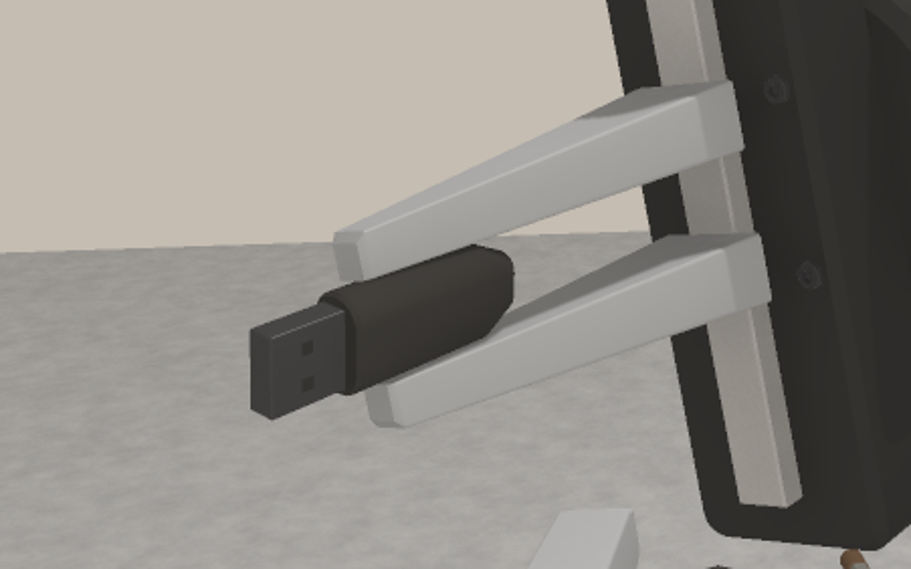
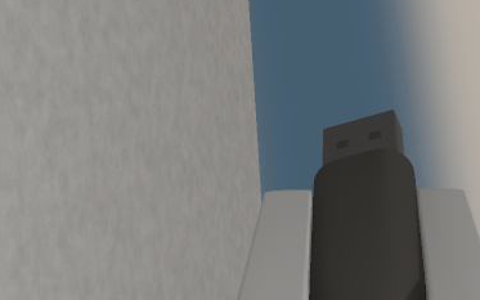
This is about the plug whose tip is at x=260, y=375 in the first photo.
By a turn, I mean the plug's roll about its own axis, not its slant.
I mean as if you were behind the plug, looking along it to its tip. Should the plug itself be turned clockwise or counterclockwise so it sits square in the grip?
Clockwise
